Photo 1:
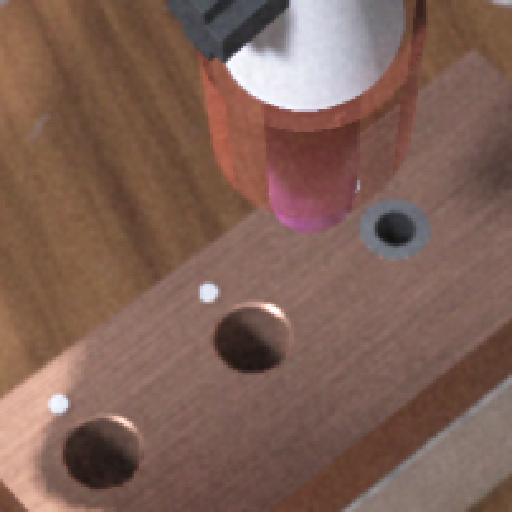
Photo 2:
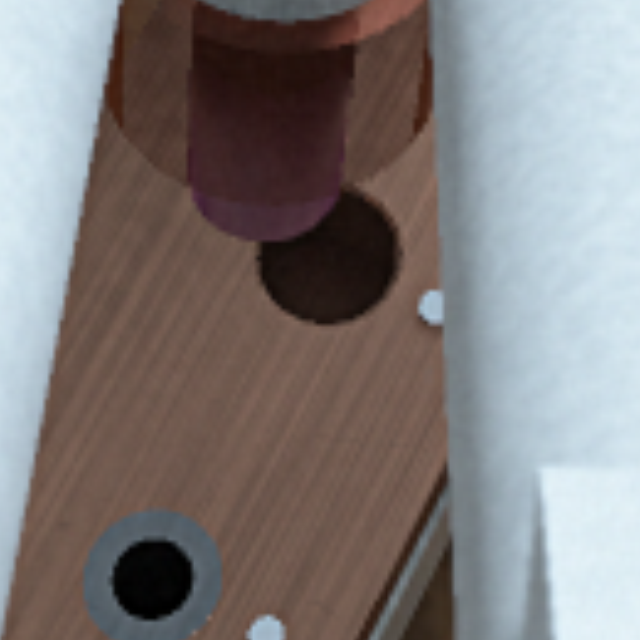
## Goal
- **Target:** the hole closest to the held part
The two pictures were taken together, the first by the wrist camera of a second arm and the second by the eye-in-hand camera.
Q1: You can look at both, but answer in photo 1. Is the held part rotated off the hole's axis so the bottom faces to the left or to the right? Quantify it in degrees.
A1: 5° right

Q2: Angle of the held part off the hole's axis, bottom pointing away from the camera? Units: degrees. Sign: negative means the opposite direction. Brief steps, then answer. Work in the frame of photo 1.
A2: If it were straight, the held part would be seen about 37° from end-on
It's seen about 26° from end-on
Its upper end leans 37 - 26 = 11° nearer to the camera, so its bottom points further from the camera
Answer: 11

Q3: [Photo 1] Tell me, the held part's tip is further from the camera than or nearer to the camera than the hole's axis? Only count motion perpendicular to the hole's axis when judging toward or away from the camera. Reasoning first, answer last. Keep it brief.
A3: Photo 1: bottom at (312,193), hole at (252,337)
Photo 2: bottom at (264,177), hole at (327,254)
Let g be the gap along the axis, d the offset away from photo 1's camera, and s the offset to the right in photo 1
s ≈ 4.0 mm
In photo 1 it looks 13.5 mm out along the axis: 0.52 g + 0.85 d - 0.02 s = 13.5
In photo 2 it looks 3.9 mm out along the axis: 0.25 g - 0.93 d - 0.29 s = 3.9
Solving: g = 24.3 mm, d = 1.1 mm
Answer: Further
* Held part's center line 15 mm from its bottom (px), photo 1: (311,110)
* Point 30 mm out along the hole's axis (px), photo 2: (337,111)
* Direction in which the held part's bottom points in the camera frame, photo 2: [-0.18, 0.58, 0.79]
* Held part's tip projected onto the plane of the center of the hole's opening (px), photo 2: (265,287)
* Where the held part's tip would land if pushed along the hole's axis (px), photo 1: (290,334)

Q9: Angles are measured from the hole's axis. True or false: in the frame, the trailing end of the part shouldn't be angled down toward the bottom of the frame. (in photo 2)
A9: False

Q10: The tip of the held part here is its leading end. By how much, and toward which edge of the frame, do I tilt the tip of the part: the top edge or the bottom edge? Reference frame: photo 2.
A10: 13° toward the top edge
